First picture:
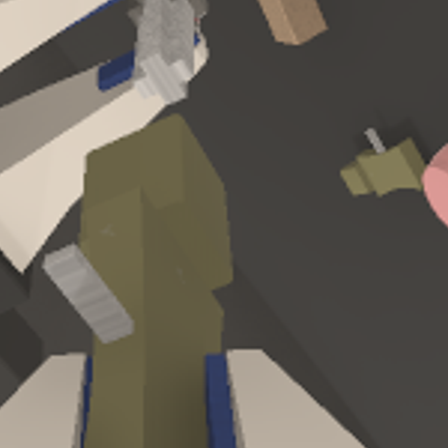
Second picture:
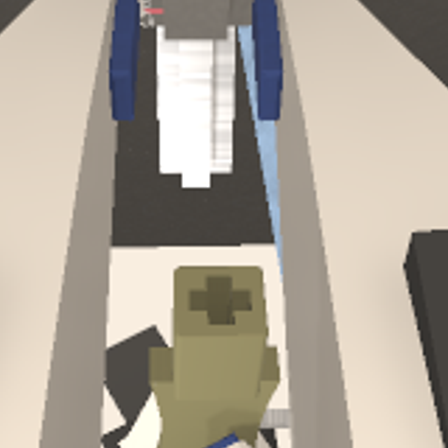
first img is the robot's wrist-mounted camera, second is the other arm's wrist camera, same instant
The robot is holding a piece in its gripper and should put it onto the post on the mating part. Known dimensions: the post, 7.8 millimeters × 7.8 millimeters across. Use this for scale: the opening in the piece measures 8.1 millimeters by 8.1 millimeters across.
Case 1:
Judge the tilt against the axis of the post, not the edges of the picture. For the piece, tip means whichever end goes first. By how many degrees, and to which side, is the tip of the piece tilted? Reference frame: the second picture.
2° to the right
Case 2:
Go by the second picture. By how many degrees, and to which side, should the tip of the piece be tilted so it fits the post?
2° to the left
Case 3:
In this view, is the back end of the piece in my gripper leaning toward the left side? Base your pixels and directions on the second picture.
Yes
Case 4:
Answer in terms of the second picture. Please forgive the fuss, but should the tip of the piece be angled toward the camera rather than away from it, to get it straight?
No
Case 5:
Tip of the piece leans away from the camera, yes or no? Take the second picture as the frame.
No
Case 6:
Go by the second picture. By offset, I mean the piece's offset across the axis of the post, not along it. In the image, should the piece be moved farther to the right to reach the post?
No
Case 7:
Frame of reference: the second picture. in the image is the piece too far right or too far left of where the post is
too far right
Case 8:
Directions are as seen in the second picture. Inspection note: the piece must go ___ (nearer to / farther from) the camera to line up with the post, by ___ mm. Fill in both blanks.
Nearer to, 1.8 mm
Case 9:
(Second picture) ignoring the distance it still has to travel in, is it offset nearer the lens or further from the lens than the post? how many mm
further from the lens, 1.8 mm
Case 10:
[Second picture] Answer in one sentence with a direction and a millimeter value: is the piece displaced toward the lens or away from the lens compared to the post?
It is displaced 1.8 mm away from the lens.
